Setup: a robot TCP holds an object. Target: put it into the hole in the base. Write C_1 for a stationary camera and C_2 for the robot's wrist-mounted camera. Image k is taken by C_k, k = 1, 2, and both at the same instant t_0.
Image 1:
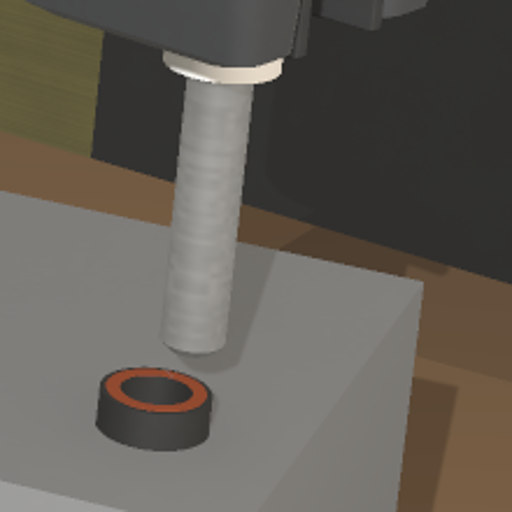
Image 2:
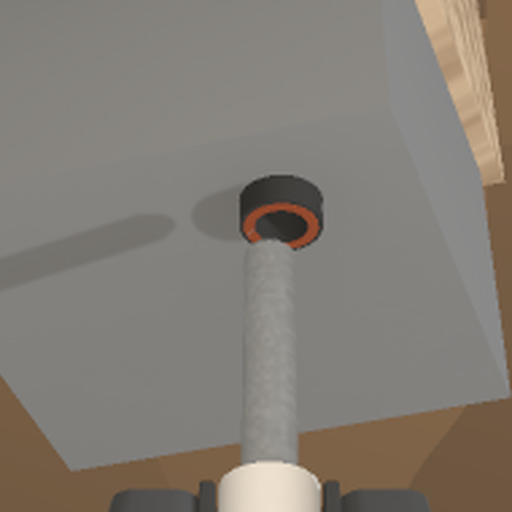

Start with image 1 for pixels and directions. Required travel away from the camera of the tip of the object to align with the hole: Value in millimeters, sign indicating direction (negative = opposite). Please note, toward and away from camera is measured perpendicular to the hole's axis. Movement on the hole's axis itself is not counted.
0
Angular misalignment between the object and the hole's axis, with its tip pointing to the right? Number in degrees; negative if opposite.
0
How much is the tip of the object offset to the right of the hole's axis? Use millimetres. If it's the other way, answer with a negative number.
2
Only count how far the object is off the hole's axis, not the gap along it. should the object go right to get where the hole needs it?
no
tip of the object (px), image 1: [191, 348]
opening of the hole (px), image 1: [156, 390]
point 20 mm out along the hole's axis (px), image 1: [189, 76]
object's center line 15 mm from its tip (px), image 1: [216, 112]
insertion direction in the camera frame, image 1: [-0.10, 0.98, 0.19]
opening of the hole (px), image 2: [281, 226]
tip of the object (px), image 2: [269, 248]
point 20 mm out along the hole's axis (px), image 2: [283, 485]
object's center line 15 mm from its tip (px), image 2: [269, 443]
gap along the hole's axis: 3 mm
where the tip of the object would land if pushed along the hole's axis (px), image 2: [269, 214]
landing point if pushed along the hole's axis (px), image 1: [186, 394]
